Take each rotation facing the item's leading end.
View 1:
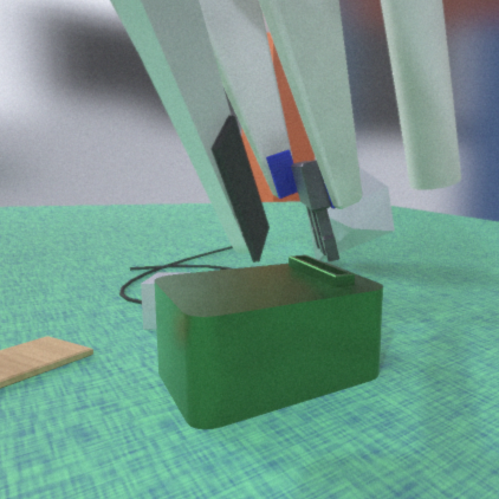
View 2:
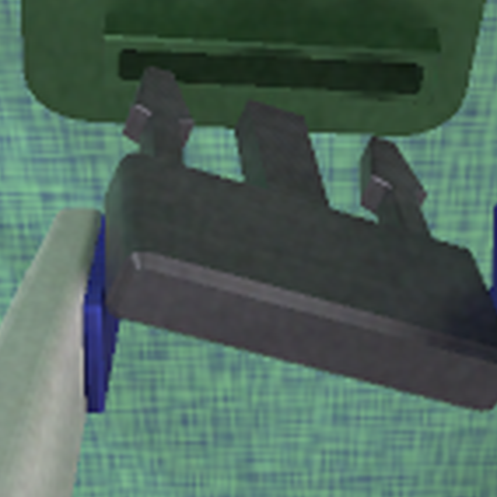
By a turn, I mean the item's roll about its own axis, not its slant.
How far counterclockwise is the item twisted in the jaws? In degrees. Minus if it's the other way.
23

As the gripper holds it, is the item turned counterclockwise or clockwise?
Counterclockwise
